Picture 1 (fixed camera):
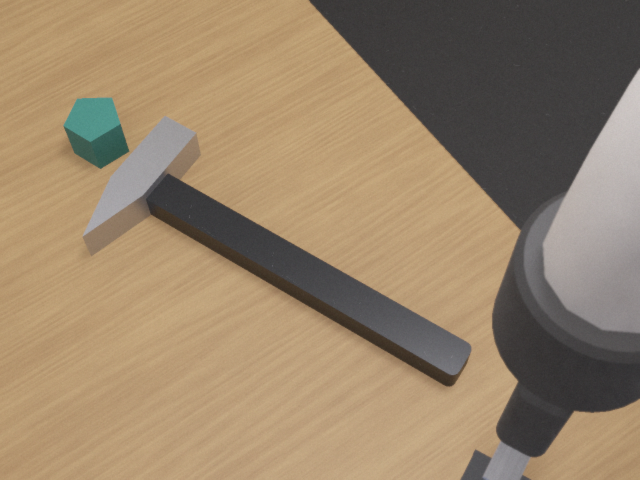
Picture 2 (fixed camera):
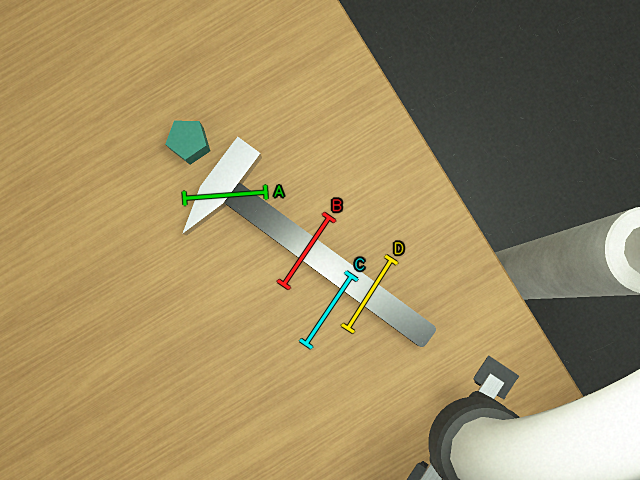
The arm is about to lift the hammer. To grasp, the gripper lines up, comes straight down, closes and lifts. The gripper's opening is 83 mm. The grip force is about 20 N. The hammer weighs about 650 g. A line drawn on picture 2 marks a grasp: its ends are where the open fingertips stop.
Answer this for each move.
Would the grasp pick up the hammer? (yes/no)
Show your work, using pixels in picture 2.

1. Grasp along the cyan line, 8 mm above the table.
Open fingertips: (306, 343) and (351, 276)
Way in: a finger hits the hammer at (355, 277).
Answer: no
